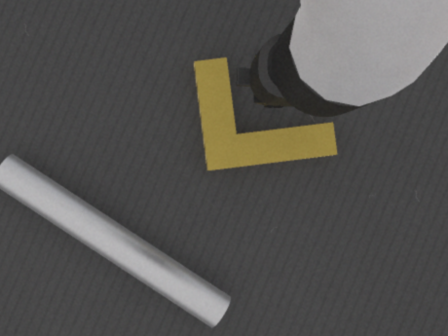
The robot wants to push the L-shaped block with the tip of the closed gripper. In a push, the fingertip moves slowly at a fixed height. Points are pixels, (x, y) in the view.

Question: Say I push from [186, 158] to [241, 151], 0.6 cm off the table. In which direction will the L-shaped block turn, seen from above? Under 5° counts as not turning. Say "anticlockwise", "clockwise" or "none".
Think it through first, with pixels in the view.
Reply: In the view, it goes mostly right.
The center of mass is at [248, 128].
The push's line passes below the center of mass.
Pushing right, below the center of mass, turns it counterclockwise.
Answer: anticlockwise
